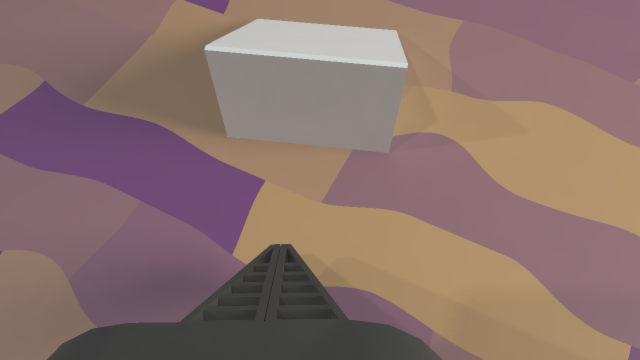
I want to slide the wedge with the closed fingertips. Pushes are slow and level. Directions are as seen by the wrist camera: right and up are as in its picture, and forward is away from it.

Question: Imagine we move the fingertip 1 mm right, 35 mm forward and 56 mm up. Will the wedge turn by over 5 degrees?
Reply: Yes.

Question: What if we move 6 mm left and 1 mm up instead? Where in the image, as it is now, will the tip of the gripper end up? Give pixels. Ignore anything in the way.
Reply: (260, 265)

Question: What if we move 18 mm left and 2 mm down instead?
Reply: (221, 274)
